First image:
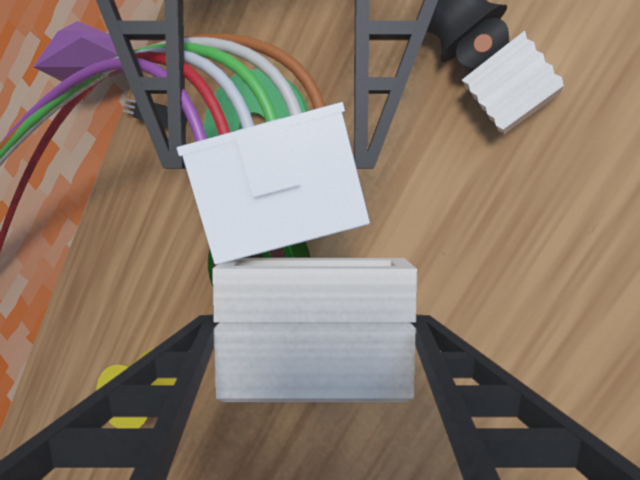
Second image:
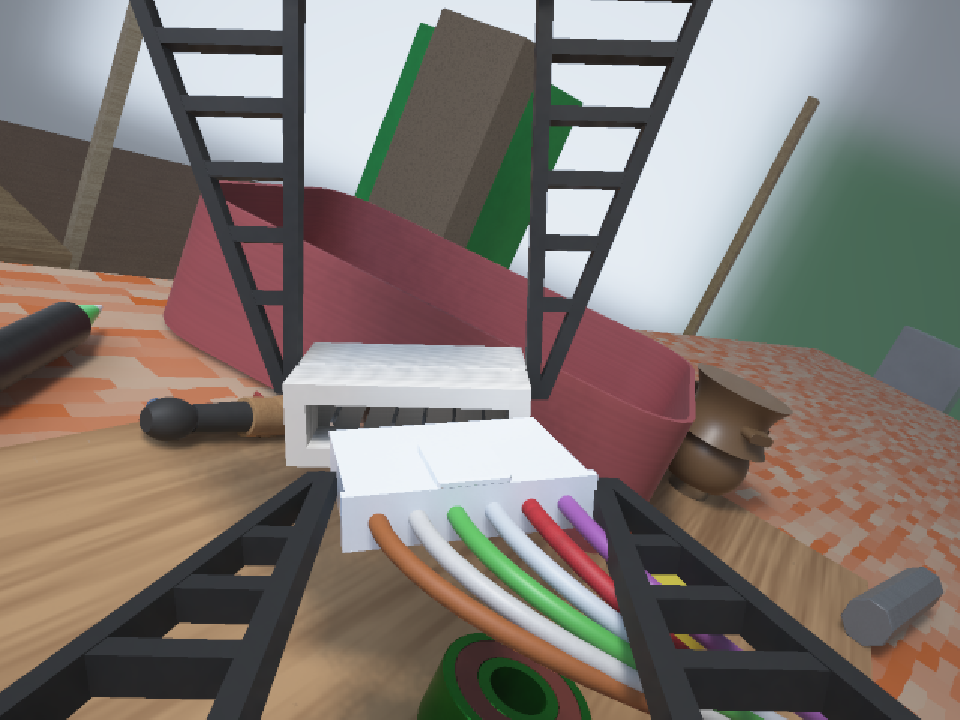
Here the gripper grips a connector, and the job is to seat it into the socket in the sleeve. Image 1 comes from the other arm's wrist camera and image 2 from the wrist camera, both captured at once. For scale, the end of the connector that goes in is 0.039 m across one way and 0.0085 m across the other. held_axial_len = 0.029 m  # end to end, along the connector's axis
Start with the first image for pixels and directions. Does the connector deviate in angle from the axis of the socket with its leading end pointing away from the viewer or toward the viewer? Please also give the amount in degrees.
0°
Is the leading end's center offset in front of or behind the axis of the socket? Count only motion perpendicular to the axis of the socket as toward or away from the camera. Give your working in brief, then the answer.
The first image: leading end at (292, 242), socket at (314, 263)
The second image: leading end at (434, 444), socket at (407, 428)
Let g be the gap along the axis, d the offset away from the first image's camera, and s the offset to the right in the first image
s ≈ -5.5 mm
In the first image it looks 5.2 mm out along the axis: 0.99 g + 0.16 d = 5.2
In the second image it looks 1.8 mm out along the axis: 0.37 g + 0.91 d + 0.21 s = 1.8
Solving: g = 5.1 mm, d = 1.2 mm
So: behind
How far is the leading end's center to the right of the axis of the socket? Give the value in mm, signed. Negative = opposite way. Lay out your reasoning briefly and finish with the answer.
Leading end at (292, 242), socket at (314, 263)
Gap along the axis ≈ 5.1 mm
Pushed straight in, it lands at (292, 262)
Its miss has a component of 21.9 px to the left
Scale that way ≈ 3.97 px/mm
Offset = 21.9 / 3.97 = 5.5 mm
So: -5.5
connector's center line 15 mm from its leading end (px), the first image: (276, 184)
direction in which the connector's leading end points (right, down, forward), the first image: [0.26, 0.96, 0.13]
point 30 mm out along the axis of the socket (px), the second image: (391, 496)
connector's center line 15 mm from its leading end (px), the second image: (452, 475)
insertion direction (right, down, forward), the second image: [0.00, -0.28, 0.96]
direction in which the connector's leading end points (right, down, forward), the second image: [-0.26, -0.26, 0.93]
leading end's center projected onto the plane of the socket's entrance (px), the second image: (435, 434)
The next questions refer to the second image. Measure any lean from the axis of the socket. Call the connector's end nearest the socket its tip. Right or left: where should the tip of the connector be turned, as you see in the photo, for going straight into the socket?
right
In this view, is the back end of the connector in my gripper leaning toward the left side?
No
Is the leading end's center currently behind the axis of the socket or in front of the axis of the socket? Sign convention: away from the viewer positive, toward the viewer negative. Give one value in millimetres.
0.2
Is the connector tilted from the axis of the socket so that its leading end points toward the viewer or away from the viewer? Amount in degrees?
away, 3°
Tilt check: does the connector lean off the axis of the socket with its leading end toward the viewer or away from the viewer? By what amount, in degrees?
away, 3°
